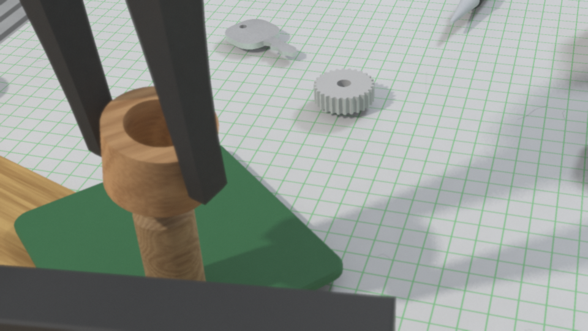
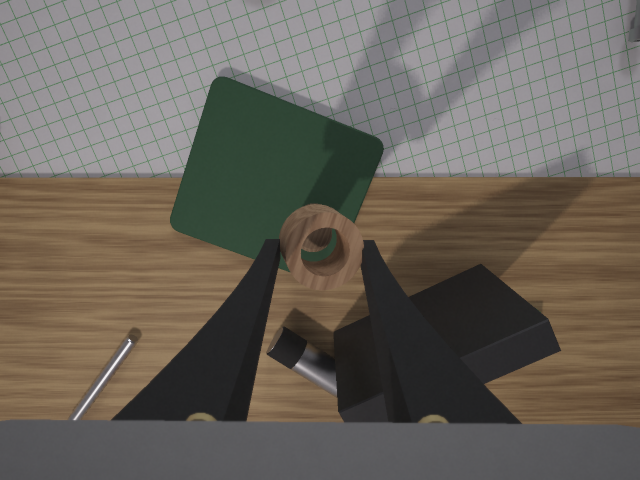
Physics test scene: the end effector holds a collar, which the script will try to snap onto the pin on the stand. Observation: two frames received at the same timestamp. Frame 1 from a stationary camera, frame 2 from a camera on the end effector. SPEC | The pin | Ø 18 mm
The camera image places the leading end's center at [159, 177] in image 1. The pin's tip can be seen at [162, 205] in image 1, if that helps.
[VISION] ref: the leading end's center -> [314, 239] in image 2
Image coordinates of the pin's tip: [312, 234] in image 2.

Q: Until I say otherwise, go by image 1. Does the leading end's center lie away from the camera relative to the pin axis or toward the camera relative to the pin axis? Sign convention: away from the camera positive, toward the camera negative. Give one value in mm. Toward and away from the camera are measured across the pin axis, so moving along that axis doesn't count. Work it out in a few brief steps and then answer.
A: Image 1: leading end at [159, 177], pin at [162, 205]
Image 2: leading end at [314, 239], pin at [312, 234]
Let g be the gap along the axis, d the offset away from image 1's camera, and s the offset to the right in image 1
s ≈ 0.7 mm
In image 1 it looks 7.9 mm out along the axis: 0.8 g + 0.61 d = 7.9
In image 2 it looks 1.1 mm across the axis (right is positive): -0.82 d + 0.57 s = 1.1
Solving: g = 10.5 mm, d = -0.9 mm
So: -0.9

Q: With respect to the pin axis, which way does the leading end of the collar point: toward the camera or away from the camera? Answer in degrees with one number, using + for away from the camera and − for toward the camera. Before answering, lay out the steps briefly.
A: Leading end at [159, 177]
20 mm back along its center line: [160, 124]
If it were straight, that would be at [148, 118]
The difference has a component of 6.6 px toward the camera
At about 1.95 px/mm, that's 6.6 / 1.95 = 3.4 mm
Its tail end leans asin(3.4 / 20) = 10° that way, so its leading end points away from the camera
So: 10

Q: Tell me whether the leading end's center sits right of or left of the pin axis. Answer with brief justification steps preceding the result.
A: Leading end at [159, 177], pin at [162, 205]
Gap along the axis ≈ 10.5 mm
Pushed straight on, it lands at [164, 206]
Its miss has a component of 2.4 px right
Scale that way ≈ 3.47 px/mm
Offset = 2.4 / 3.47 = 0.7 mm
So: right

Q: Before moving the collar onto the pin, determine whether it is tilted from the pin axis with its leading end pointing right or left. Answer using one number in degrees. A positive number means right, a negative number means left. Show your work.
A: Leading end at [159, 177]
20 mm back along its center line: [160, 124]
If it were straight, that would be at [148, 118]
The difference has a component of 10.5 px right
At about 3.76 px/mm, that's 10.5 / 3.76 = 2.8 mm
Its tail end leans asin(2.8 / 20) = 8° that way, so its leading end points left
So: -8

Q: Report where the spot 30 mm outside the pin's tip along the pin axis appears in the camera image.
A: [145, 118]

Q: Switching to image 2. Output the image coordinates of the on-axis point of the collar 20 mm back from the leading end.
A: [325, 251]

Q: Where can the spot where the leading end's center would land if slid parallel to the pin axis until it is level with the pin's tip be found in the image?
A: [315, 234]
